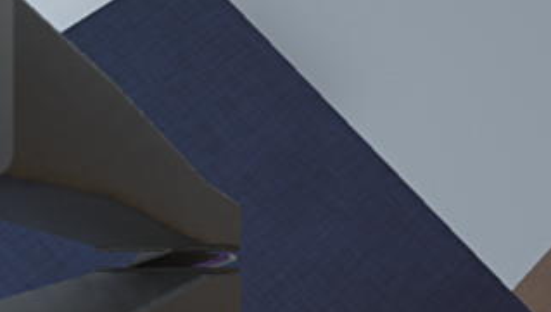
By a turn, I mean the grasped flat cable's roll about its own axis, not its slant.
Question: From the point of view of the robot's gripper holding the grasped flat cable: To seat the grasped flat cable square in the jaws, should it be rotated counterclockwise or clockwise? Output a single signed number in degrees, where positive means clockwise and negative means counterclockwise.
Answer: 18
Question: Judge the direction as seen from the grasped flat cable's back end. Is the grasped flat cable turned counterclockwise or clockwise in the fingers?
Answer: Counterclockwise
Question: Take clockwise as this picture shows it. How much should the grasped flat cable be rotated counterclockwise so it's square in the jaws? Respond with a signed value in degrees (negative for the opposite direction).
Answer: -18
